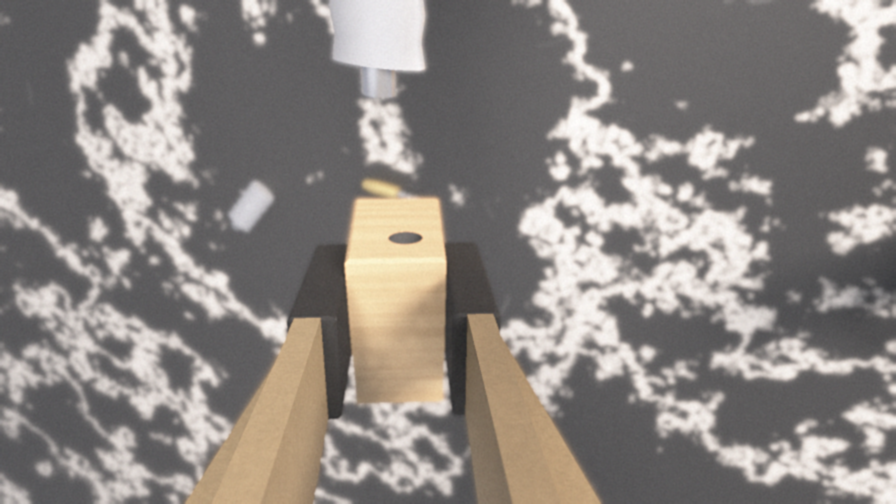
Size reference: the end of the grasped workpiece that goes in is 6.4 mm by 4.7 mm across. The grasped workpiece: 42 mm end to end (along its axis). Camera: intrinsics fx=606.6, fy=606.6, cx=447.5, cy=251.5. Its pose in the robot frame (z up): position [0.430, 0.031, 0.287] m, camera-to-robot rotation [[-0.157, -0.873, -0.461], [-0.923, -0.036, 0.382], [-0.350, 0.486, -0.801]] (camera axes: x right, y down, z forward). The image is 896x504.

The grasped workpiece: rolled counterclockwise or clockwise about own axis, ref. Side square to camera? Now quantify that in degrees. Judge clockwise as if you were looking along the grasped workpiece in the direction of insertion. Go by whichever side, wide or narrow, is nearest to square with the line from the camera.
30 deg clockwise
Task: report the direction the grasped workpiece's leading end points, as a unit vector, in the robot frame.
[-0.98, 0.18, 0.02]
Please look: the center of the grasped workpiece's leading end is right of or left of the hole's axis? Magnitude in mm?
4 mm left
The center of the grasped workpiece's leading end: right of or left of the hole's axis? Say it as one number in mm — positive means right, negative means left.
-4
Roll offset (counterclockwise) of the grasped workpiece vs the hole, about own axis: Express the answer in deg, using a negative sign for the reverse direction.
-27
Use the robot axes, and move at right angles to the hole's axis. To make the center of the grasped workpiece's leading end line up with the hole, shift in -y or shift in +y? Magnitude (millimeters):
3 mm -y
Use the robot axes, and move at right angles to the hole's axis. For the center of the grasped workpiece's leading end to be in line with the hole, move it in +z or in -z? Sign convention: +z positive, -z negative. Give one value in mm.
-3
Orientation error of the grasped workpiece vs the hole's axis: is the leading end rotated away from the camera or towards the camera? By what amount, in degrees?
0 deg
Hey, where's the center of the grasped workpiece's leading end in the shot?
[378, 94]
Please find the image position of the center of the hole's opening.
[405, 237]
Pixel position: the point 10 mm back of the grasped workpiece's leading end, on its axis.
[376, 33]
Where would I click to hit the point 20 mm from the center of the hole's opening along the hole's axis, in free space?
[403, 140]
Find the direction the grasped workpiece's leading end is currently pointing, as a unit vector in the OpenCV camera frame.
[-0.02, 0.86, 0.50]
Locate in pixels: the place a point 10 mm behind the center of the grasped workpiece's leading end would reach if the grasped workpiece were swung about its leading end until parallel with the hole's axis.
[376, 33]
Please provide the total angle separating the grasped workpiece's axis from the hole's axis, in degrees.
0
